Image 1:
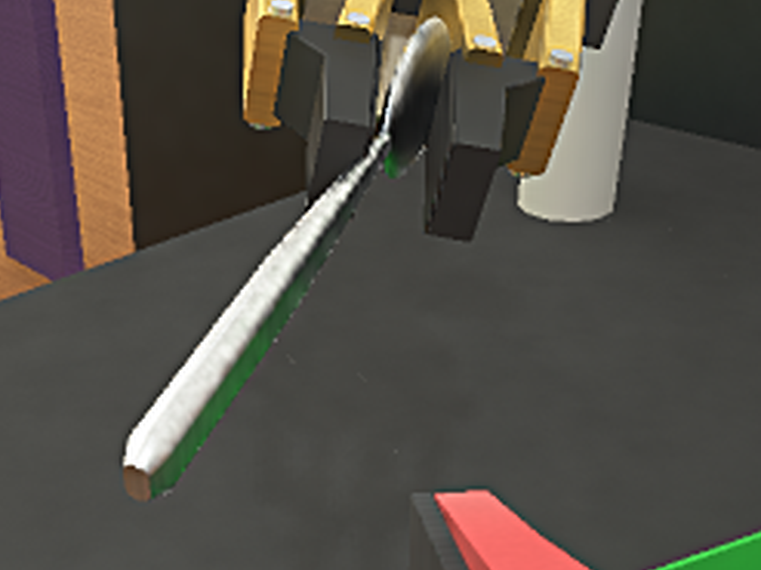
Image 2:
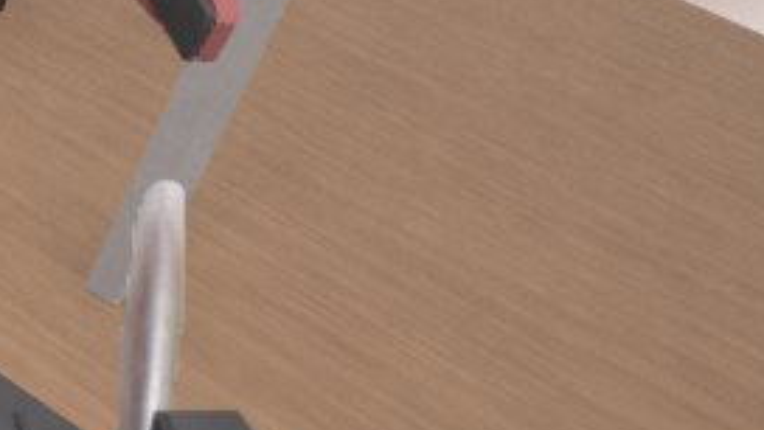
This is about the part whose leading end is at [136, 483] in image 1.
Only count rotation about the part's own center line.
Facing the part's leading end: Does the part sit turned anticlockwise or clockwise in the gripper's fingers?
anticlockwise

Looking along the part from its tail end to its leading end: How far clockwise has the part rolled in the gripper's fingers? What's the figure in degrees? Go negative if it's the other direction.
11

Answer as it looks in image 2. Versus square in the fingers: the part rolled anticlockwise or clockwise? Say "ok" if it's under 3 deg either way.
clockwise
